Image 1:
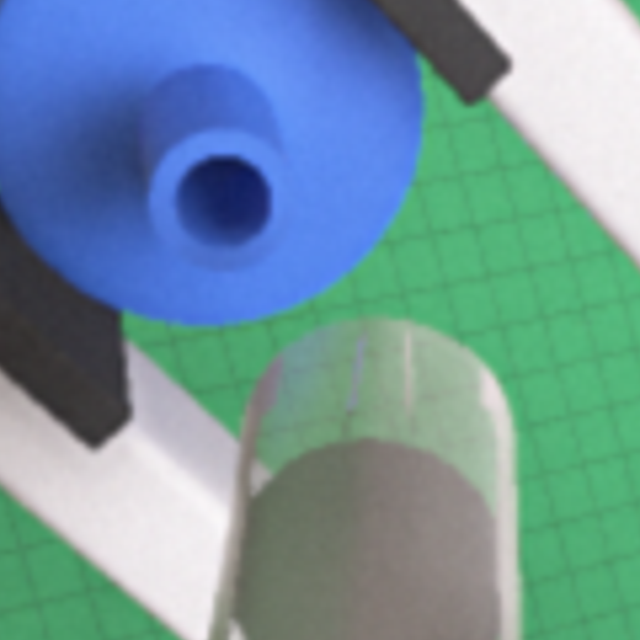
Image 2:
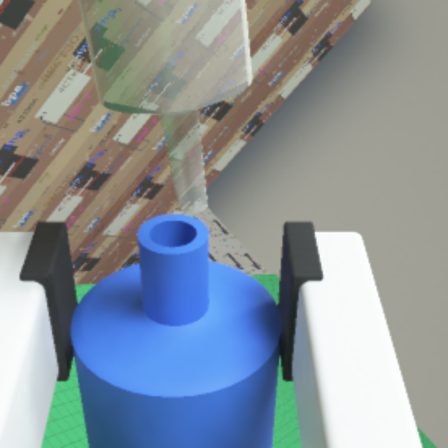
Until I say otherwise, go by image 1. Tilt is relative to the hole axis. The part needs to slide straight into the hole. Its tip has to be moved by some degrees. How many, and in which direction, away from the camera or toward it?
3 degrees, toward the camera.
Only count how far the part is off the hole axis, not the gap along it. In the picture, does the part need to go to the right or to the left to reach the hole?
It needs to go to the left.
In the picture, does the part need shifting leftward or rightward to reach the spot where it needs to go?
It needs shifting leftward.
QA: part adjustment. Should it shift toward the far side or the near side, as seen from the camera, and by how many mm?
Near side, 10 mm
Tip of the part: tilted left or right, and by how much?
Right by 9°
